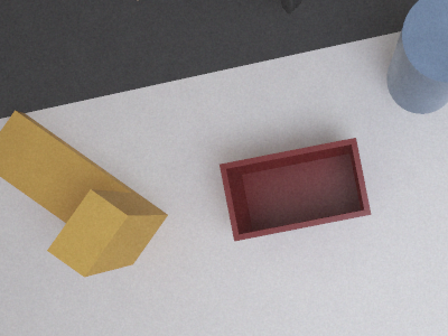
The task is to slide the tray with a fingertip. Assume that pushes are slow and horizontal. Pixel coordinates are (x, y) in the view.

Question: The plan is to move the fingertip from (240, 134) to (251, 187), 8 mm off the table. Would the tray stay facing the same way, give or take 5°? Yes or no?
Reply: No

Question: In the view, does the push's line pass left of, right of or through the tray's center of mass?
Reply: Left of it

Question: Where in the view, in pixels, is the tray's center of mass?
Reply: (299, 191)

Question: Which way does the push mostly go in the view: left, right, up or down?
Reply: down
